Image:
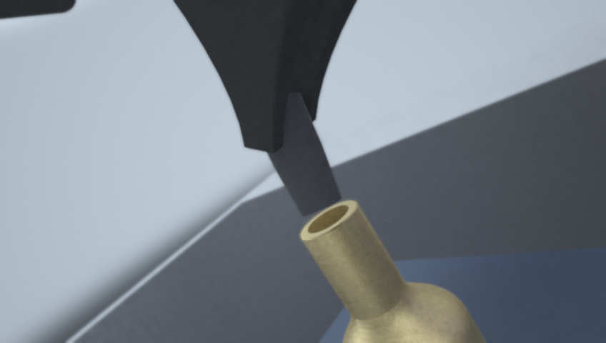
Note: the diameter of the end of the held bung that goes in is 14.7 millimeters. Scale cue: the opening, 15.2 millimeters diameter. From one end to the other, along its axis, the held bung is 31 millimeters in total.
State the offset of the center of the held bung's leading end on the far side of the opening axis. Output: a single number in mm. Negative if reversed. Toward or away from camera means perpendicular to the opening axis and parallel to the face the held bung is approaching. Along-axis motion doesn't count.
-15.7
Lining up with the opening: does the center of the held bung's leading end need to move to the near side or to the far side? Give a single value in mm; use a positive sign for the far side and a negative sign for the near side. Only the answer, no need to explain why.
15.7
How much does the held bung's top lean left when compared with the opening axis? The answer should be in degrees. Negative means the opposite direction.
-7
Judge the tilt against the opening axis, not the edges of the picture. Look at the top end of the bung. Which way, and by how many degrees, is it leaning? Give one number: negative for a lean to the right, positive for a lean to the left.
-7°
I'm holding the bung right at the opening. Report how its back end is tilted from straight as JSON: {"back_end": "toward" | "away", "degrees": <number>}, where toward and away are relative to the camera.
{"back_end": "away", "degrees": 10}
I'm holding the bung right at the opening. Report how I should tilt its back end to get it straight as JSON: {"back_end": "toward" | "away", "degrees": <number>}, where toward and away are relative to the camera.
{"back_end": "toward", "degrees": 10}
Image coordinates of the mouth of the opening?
(327, 218)
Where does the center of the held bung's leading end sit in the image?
(321, 207)
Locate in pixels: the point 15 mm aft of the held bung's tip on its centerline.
(298, 157)
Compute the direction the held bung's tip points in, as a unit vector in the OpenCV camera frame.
[0.42, 0.91, -0.01]
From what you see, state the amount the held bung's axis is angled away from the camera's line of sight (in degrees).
84
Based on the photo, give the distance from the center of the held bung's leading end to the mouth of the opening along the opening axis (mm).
8.7
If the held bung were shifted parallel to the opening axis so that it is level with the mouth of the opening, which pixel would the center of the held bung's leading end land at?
(338, 232)
